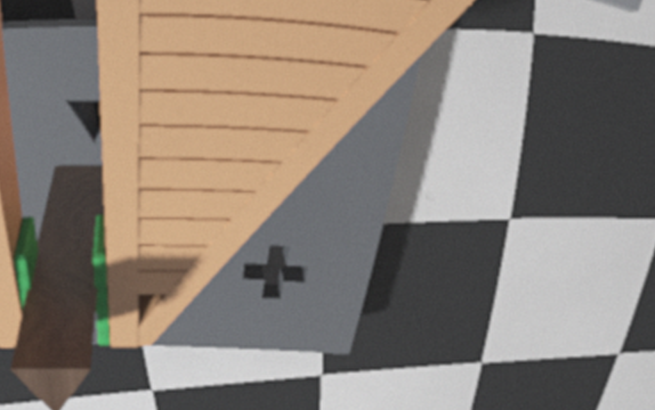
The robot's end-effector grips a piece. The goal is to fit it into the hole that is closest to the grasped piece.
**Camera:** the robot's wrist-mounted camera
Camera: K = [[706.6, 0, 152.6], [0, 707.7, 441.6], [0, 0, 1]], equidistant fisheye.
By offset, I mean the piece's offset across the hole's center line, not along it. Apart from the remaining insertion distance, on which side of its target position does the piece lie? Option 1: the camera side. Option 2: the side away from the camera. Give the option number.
1

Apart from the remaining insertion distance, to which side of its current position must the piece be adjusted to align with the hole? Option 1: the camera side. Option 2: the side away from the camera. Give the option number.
2
